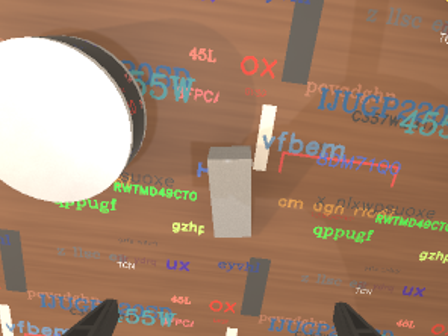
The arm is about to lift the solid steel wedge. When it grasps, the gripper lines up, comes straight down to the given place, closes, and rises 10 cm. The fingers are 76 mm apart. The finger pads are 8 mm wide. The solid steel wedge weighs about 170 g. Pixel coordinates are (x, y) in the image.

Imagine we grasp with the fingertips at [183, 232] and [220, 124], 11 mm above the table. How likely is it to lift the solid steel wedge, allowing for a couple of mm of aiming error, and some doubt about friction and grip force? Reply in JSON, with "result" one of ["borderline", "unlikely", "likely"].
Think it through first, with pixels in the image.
Way in: clear.
The fingers overlap it by 13 mm from their tips.
They meet a corner or a slope.
That's too steep for friction to hold.
Answer: {"result": "unlikely"}
